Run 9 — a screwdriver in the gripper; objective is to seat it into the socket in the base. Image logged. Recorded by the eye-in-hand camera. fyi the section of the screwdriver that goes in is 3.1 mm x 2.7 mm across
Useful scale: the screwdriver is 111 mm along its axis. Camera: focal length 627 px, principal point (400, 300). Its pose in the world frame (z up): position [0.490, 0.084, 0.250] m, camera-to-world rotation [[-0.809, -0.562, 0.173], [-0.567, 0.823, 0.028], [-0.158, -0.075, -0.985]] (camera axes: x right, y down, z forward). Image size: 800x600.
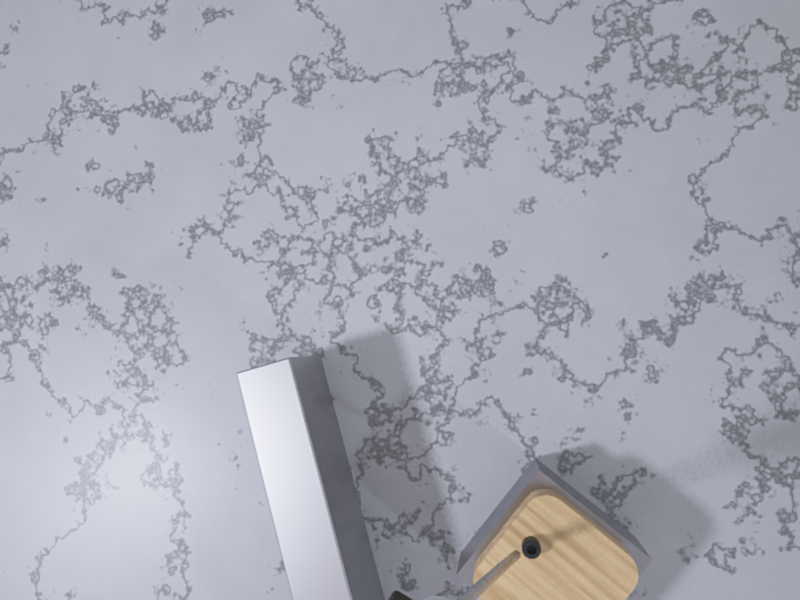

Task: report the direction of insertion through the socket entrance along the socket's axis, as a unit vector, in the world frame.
[0.00, 0.00, -1.00]
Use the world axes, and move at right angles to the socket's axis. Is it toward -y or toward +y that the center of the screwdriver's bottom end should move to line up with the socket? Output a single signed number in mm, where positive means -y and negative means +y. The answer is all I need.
3.8
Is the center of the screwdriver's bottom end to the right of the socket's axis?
No
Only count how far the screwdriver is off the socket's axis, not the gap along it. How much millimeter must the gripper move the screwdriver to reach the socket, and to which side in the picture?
4.9 mm to the right
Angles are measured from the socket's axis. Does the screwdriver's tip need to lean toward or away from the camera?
It needs to lean toward the camera.
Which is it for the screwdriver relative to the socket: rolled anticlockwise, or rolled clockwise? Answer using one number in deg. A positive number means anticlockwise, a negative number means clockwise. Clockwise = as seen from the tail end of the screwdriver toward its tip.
7
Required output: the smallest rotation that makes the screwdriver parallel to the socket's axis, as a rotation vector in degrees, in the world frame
[7, -15, 0]
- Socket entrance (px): (531, 549)
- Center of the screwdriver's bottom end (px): (516, 554)
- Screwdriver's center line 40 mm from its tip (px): (476, 590)
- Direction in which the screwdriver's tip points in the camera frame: [0.43, 0.13, 0.89]
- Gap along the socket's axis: 1.3 mm
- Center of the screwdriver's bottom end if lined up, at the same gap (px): (531, 551)
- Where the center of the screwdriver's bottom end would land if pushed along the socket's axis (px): (516, 553)
